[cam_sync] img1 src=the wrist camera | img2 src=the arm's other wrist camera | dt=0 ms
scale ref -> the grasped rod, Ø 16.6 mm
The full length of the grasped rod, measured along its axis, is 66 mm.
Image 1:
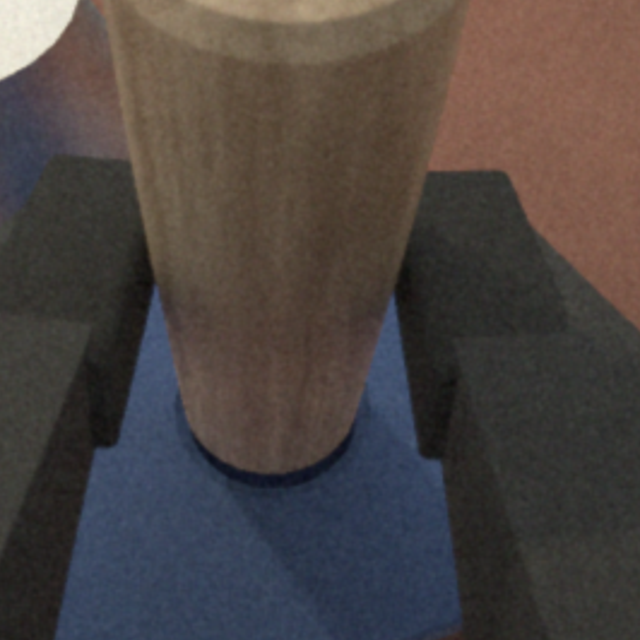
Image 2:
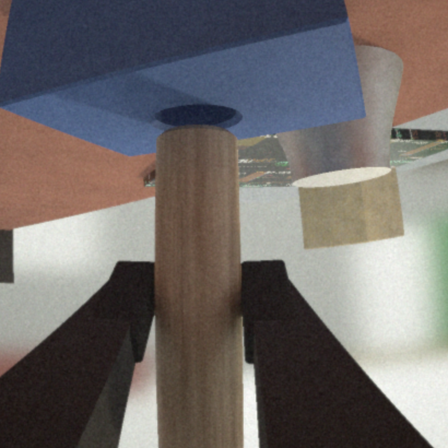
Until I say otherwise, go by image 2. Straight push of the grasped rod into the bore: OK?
No. Swing the grasped rod's back end 3° right, pivoting on its leading end. Then push it straight in.

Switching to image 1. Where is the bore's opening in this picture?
(272, 407)

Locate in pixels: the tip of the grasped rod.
(270, 396)

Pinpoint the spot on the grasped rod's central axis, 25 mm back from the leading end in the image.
(274, 298)

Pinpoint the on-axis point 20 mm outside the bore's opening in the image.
(265, 333)

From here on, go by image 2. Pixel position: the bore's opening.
(195, 120)

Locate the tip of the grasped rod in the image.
(196, 135)

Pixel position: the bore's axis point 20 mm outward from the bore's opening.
(200, 216)

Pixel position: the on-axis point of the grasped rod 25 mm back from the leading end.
(197, 259)

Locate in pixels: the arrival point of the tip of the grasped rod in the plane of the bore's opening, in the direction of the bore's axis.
(196, 120)

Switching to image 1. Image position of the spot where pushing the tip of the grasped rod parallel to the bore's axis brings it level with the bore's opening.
(271, 407)
